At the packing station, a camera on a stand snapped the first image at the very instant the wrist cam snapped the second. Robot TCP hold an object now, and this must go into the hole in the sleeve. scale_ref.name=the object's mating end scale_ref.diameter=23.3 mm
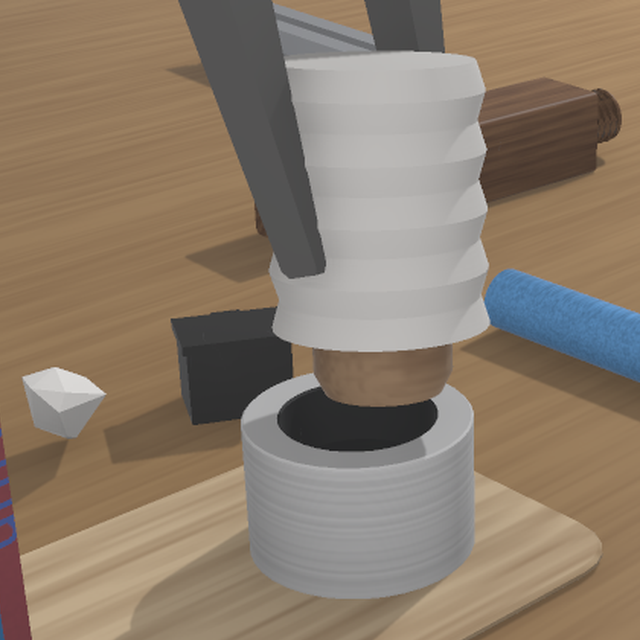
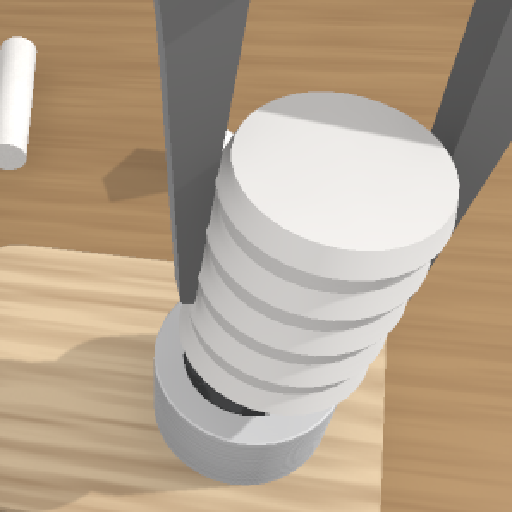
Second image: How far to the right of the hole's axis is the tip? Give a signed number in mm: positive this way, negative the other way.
+2
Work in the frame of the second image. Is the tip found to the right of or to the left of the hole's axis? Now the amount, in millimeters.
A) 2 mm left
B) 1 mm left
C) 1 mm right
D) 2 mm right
D
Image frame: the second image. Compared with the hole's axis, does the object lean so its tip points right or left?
left
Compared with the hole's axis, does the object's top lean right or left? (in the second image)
right
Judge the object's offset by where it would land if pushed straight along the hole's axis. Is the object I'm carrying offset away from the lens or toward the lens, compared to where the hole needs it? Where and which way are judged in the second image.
It's offset toward the lens.
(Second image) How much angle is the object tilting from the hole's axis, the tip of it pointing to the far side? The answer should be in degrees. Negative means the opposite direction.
-8
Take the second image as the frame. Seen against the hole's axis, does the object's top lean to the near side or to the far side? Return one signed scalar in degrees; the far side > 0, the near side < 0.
+8
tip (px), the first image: (384, 389)
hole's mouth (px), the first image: (358, 414)
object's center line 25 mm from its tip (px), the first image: (378, 244)
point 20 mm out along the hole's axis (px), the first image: (353, 307)
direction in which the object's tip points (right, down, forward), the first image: [0.00, 0.96, 0.29]
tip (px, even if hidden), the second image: (260, 365)
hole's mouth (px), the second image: (249, 355)
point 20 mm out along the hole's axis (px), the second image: (260, 307)
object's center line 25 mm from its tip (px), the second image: (292, 288)
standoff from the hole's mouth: 6 mm
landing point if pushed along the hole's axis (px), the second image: (257, 377)
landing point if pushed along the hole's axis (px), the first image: (385, 420)
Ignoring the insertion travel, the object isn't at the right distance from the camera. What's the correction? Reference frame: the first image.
Move it farther from the camera.
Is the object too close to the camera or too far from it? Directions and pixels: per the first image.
Too close
